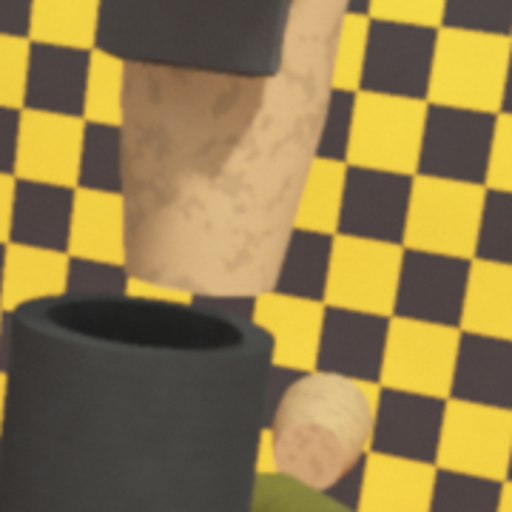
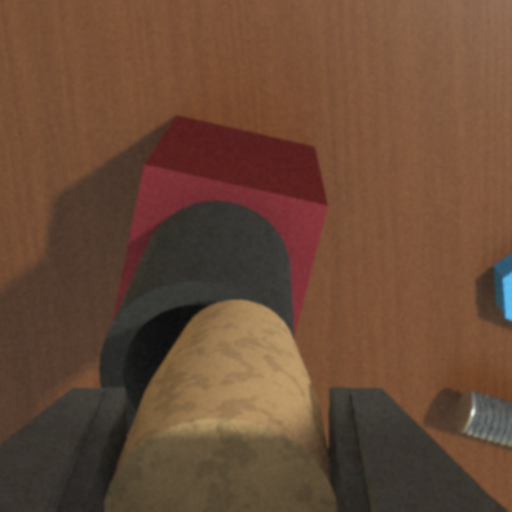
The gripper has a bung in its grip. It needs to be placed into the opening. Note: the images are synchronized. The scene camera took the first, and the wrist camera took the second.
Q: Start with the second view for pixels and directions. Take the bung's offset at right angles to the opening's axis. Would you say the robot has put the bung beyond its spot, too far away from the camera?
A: No
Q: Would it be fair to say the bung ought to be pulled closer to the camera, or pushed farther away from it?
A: pushed
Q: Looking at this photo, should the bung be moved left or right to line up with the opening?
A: It should be moved left.
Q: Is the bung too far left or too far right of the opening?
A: right
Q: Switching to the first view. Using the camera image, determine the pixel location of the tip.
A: (198, 278)
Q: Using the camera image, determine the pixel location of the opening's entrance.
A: (144, 324)
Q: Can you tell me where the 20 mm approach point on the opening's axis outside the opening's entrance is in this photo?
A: (167, 147)
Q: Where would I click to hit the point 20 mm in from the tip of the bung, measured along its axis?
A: (224, 93)
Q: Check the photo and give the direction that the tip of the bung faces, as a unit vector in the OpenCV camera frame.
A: [-0.10, 0.93, 0.36]
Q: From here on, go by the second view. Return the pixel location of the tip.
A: (237, 354)
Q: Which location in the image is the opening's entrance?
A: (197, 374)
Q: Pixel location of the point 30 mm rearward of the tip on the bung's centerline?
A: (225, 479)
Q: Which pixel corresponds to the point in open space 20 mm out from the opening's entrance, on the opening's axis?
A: (184, 446)
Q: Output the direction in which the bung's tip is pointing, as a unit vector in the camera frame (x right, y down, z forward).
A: [0.00, -0.23, 0.97]
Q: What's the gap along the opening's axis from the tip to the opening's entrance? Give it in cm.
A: 0.75 cm
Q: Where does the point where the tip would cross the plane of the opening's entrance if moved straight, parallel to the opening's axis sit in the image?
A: (239, 332)
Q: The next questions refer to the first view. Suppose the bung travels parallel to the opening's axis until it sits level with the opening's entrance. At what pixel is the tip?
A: (189, 345)
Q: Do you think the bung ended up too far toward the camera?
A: Yes
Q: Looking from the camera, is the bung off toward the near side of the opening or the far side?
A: Near side
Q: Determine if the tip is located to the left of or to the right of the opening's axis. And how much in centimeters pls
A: Right, 0.53 cm
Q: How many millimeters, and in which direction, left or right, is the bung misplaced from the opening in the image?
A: 5.3 mm, right
